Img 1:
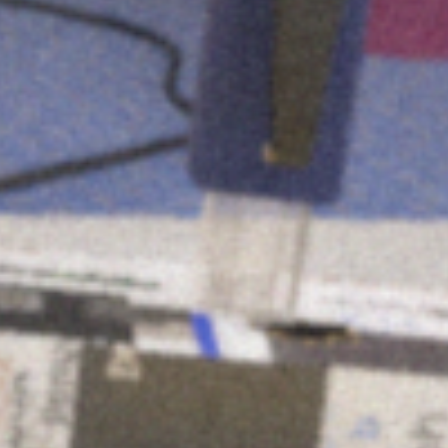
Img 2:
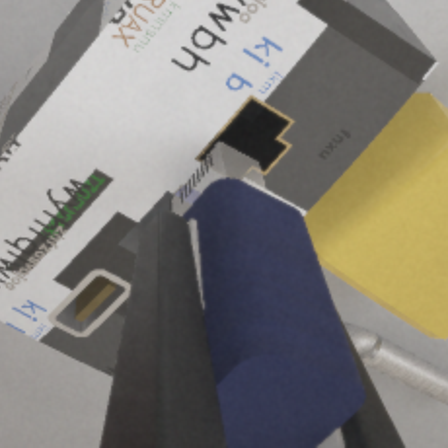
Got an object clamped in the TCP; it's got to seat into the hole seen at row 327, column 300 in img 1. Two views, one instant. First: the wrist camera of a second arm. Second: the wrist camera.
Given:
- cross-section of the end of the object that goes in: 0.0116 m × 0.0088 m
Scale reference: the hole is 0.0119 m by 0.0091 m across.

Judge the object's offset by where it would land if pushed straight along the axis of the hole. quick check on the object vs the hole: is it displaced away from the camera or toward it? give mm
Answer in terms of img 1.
toward the camera, 1.1 mm

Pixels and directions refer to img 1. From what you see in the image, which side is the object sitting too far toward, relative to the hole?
The left
